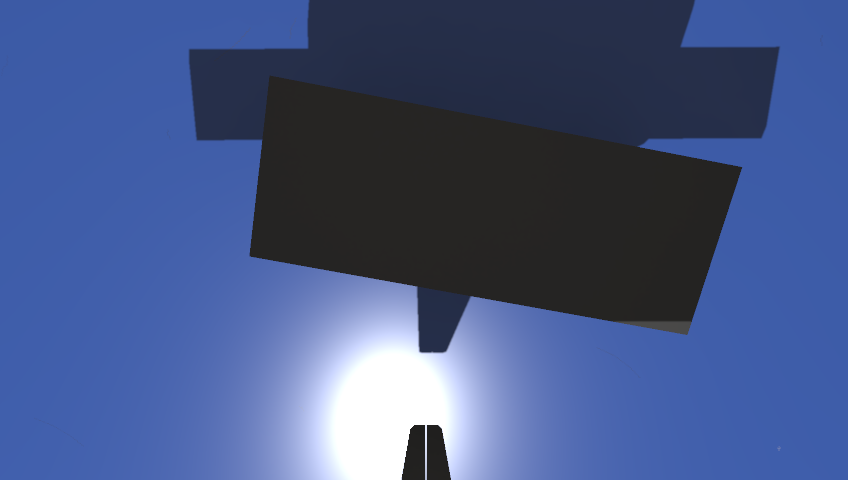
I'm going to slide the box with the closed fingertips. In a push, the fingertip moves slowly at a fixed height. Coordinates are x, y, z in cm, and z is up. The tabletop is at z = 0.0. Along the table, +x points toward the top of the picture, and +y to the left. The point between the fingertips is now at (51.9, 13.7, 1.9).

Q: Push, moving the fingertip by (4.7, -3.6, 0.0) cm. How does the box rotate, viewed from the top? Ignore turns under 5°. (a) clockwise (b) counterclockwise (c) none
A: b
